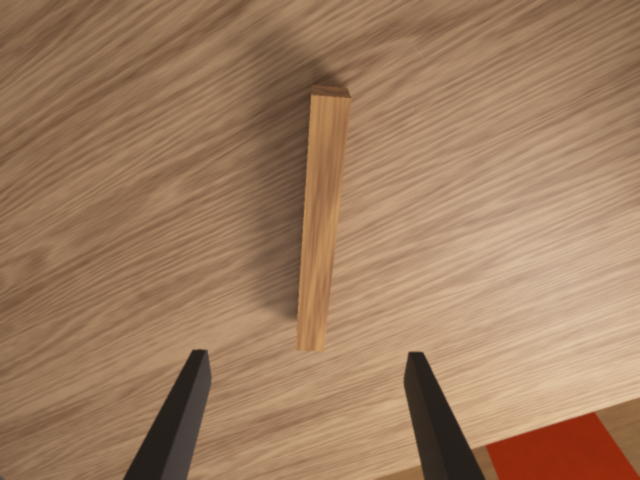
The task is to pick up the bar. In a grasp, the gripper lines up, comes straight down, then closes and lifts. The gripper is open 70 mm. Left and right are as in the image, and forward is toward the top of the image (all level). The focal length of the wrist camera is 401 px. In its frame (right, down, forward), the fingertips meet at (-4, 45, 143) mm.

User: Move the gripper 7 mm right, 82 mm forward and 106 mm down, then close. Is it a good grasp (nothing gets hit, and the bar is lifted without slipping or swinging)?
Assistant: Yes.

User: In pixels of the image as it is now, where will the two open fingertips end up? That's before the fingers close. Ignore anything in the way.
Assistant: (251, 74) and (395, 78)

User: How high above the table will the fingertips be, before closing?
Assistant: 9 mm

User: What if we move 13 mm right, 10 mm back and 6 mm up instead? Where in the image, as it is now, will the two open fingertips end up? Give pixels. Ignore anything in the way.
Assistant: (245, 395) and (441, 396)

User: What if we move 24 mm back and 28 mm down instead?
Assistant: (231, 354) and (387, 355)
